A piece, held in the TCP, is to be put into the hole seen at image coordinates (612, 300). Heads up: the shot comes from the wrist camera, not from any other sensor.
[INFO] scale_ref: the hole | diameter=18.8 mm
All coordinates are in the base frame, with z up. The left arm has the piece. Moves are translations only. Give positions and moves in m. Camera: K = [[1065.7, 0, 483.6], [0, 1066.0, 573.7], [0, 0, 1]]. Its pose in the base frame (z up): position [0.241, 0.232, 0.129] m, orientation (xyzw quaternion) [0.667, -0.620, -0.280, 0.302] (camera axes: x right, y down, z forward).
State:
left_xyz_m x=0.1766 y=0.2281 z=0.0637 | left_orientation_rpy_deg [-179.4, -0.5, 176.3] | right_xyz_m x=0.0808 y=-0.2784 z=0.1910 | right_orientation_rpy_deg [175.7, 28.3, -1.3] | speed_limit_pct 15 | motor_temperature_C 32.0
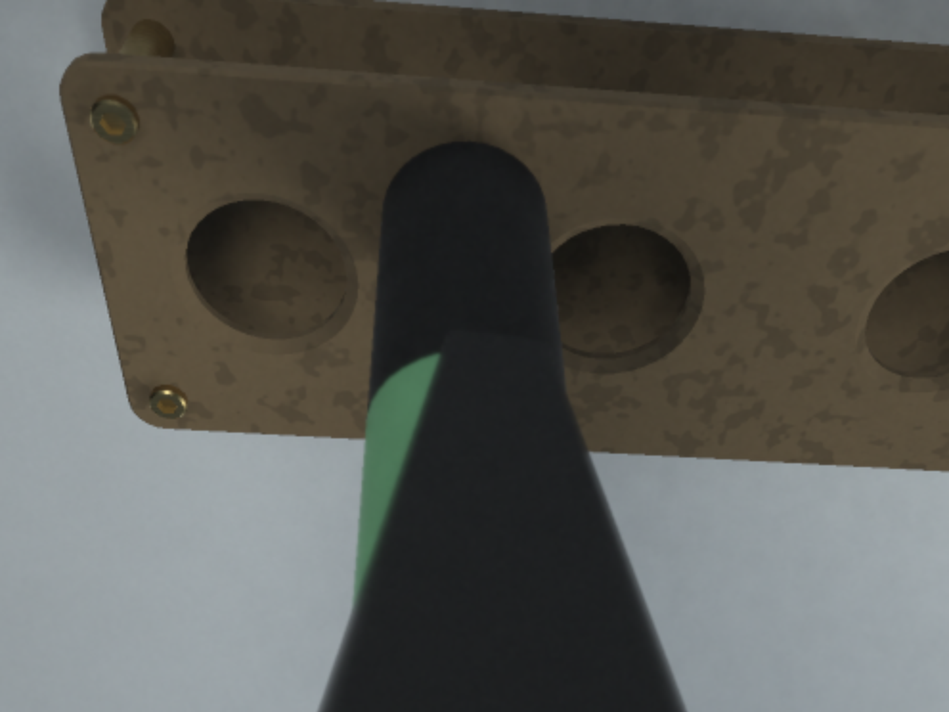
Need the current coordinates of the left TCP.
x=0.1766 y=0.2281 z=0.0637

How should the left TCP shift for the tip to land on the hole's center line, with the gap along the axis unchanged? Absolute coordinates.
x=0.1668 y=0.2099 z=0.0637
